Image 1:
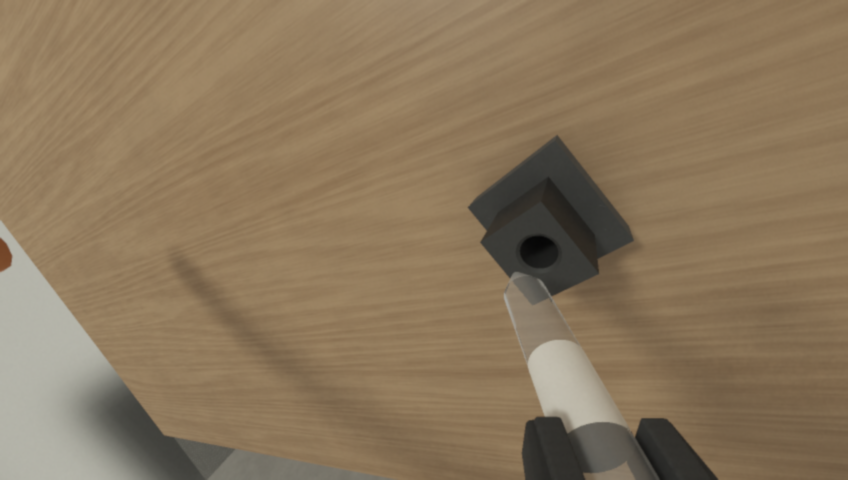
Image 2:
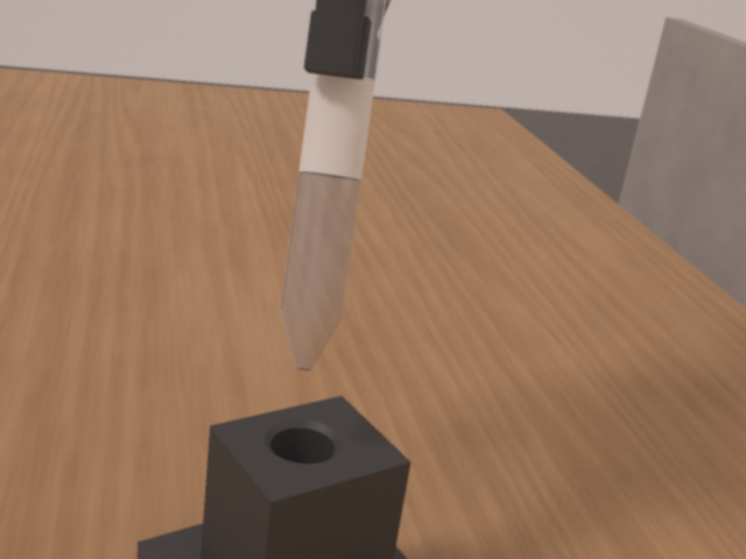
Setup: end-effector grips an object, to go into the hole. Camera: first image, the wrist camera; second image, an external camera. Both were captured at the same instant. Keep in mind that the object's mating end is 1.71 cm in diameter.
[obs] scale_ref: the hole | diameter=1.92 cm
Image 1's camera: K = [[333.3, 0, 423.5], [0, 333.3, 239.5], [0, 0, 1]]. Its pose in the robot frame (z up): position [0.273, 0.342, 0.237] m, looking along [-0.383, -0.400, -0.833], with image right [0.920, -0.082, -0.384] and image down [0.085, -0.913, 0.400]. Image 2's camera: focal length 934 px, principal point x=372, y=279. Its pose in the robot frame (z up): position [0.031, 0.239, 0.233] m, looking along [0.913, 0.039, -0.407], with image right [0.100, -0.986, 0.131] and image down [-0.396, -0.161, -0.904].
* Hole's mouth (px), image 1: x=538, y=253
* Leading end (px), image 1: x=516, y=276
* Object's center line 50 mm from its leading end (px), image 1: x=552, y=353
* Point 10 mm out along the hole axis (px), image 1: x=536, y=262
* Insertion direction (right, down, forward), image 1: [0.38, -0.40, 0.83]
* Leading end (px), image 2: x=303, y=369
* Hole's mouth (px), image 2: x=303, y=440
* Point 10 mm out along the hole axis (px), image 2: x=306, y=412
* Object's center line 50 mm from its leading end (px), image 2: x=328, y=189
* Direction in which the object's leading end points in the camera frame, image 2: [-0.14, 0.99, 0.05]
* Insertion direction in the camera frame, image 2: [-0.13, 0.90, 0.41]
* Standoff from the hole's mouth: 2.79 cm
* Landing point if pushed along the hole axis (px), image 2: x=293, y=452
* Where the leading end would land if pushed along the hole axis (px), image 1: x=524, y=249
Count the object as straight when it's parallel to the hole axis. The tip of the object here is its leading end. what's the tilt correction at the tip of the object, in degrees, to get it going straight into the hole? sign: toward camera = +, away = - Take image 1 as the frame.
+5.1°
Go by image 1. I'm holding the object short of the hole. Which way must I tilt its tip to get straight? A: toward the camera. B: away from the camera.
A
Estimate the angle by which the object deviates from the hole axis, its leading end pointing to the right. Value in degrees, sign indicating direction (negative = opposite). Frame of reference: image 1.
-20.4
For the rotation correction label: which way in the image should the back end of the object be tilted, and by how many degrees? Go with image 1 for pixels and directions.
Left, 20.4°
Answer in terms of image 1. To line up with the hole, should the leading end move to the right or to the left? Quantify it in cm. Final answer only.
Right, 0.70 cm
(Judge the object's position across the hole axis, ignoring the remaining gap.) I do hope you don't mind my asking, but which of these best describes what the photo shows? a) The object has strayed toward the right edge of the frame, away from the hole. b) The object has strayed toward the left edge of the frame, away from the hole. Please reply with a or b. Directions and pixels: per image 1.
b
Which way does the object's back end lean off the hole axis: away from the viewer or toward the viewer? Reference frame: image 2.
Away
